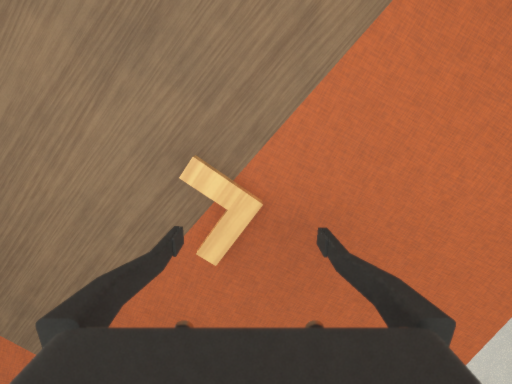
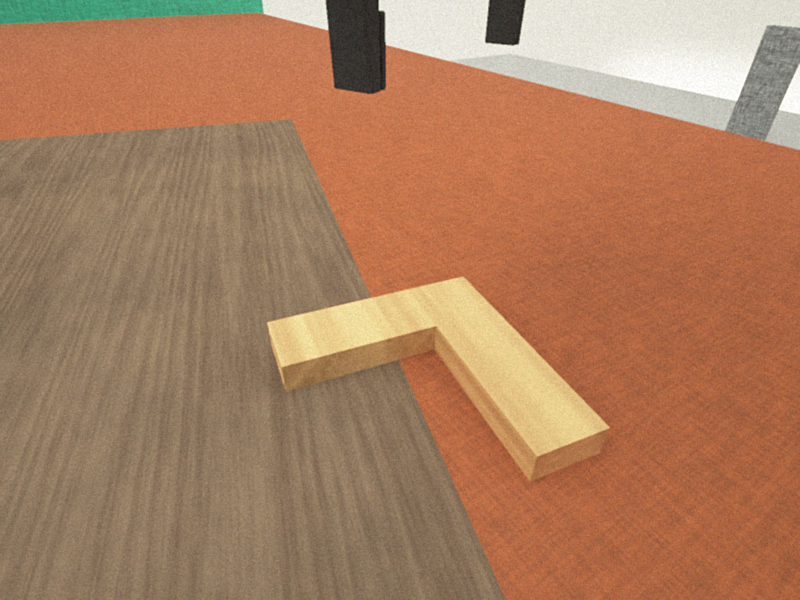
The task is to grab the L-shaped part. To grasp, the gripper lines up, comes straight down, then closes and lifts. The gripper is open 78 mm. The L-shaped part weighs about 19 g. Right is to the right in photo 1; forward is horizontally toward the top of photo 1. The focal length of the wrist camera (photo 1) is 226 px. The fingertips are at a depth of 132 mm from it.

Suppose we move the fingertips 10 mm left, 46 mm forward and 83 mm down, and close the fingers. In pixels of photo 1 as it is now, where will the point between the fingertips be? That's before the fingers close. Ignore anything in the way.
(239, 144)

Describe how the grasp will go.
The fingers miss it, and close on air.
